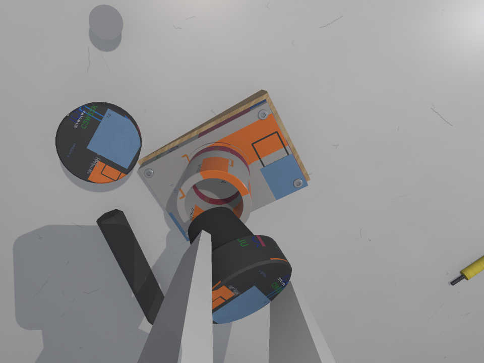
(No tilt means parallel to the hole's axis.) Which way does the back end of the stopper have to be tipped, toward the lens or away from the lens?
Toward the lens

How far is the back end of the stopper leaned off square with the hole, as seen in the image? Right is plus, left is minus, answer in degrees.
29°

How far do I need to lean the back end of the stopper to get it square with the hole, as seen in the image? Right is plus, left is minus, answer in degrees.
-29°

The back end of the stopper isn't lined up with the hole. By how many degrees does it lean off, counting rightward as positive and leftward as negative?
+29°
